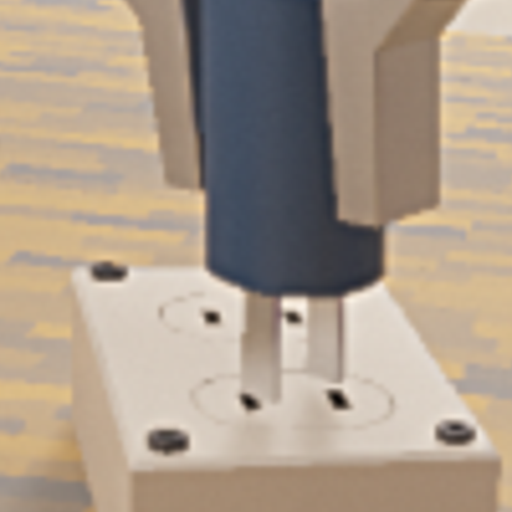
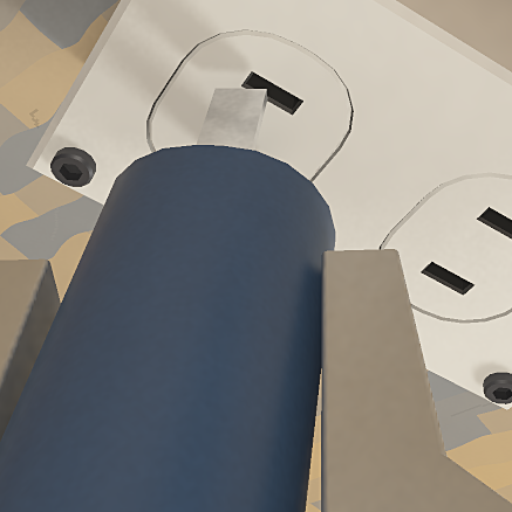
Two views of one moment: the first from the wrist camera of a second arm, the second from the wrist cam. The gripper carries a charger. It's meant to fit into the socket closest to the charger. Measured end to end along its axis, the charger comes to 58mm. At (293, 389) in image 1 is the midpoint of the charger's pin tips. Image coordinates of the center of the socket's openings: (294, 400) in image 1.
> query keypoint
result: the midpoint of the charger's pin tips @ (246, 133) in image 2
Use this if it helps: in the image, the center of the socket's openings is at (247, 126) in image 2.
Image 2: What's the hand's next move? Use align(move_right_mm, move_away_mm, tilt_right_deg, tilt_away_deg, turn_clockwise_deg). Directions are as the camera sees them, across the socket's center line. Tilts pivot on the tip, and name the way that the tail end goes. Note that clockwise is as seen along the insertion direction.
align(-0.1, 0.2, -1, 1, 35)

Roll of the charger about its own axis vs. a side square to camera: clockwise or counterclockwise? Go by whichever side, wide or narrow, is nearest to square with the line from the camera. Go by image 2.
counterclockwise
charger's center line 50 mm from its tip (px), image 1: (298, 38)
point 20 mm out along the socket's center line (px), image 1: (299, 266)
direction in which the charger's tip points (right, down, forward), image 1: [-0.08, 0.91, 0.42]
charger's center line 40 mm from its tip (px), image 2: (175, 400)
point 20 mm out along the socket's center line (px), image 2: (215, 235)
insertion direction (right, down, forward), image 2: [0.10, -0.57, 0.82]
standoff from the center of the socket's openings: 1.7 mm
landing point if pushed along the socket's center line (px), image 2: (248, 125)
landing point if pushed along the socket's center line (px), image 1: (293, 399)
